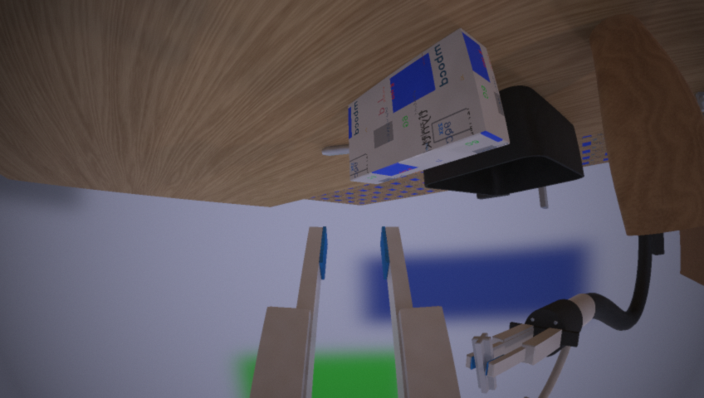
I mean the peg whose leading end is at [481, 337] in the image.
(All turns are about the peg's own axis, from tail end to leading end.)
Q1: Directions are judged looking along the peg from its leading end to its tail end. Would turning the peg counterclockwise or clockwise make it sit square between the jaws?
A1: Clockwise
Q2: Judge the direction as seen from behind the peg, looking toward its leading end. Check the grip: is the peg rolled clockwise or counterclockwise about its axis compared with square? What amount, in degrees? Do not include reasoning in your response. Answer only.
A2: Clockwise, 18°
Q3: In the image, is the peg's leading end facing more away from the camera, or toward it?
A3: Toward
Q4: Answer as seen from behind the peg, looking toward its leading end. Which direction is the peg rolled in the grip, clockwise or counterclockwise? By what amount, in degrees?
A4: Clockwise, 18°
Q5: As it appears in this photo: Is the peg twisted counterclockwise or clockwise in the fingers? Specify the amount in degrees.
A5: Counterclockwise, 18°
